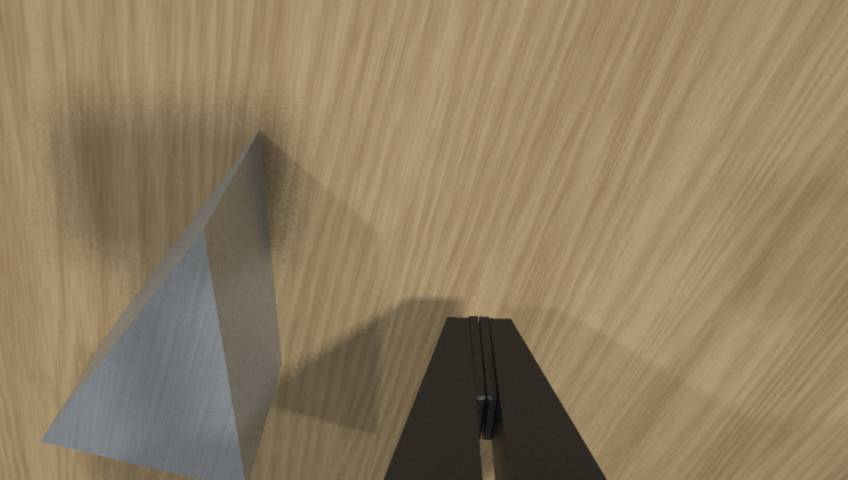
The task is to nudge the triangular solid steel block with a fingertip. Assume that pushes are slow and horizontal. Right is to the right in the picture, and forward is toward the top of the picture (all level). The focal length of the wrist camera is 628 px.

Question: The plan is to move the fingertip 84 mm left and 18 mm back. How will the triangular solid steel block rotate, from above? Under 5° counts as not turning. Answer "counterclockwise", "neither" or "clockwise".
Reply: clockwise
